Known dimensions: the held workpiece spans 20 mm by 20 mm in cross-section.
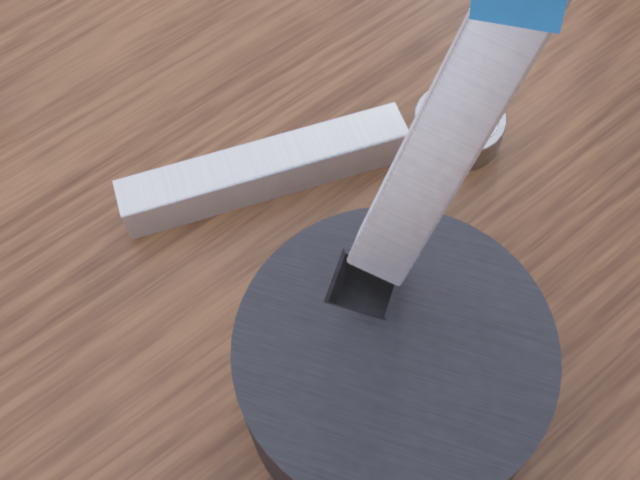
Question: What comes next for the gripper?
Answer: Tilt the held workpiece's rear end 17.6 degrees left and 14.8 degrees toward the camera, pivoting on its tip. Move the held workpiece 5 mm left and 4 mm toward the camera. Then guide it straight in.
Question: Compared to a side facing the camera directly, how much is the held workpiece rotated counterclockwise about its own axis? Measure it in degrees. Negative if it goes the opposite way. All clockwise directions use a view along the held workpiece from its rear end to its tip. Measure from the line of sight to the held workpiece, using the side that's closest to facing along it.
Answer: 5.6
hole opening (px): (364, 283)
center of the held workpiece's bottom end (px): (380, 255)
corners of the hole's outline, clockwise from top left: (345, 251), (400, 266), (384, 316), (328, 300)
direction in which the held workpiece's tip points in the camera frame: [-0.29, 0.65, 0.70]
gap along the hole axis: 13 mm
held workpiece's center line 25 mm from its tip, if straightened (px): (383, 216)
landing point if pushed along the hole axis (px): (378, 273)
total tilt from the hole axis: 22.8 degrees
